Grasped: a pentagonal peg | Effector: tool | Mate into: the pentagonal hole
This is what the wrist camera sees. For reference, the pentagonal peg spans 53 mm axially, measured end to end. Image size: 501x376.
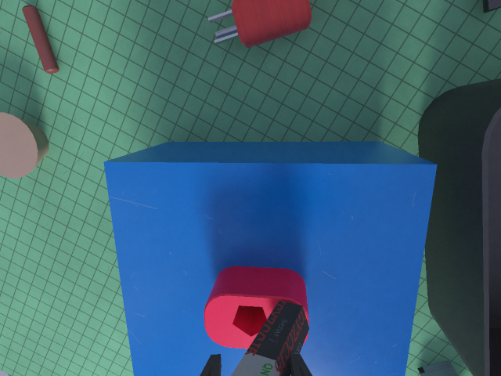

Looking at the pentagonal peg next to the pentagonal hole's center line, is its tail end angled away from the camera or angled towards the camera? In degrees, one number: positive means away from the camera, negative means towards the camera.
-3
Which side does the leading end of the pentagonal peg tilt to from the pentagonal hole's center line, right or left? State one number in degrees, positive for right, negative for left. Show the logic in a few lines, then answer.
Leading end at (291, 316)
30 mm back along its center line: (265, 364)
If it were straight, that would be at (292, 375)
The difference has a component of 27.0 px left
At about 3.06 px/mm, that's 27.0 / 3.06 = 8.8 mm
Its tail end leans asin(8.8 / 30) = 17° that way, so its leading end points right
Answer: 17
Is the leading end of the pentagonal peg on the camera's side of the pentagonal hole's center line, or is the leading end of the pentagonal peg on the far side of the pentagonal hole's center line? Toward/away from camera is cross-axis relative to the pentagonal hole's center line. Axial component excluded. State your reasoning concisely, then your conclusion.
Leading end at (291, 316), pentagonal hole at (250, 320)
Gap along the axis ≈ 2.0 mm
Pushed straight in, it lands at (291, 313)
Its miss has a component of 11.7 px towards the camera
Scale that way ≈ 1.98 px/mm
Offset = 11.7 / 1.98 = 5.9 mm
Answer: camera's side
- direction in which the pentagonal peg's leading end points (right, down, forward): [0.41, -0.19, 0.89]
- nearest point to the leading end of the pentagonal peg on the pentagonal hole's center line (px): (250, 323)
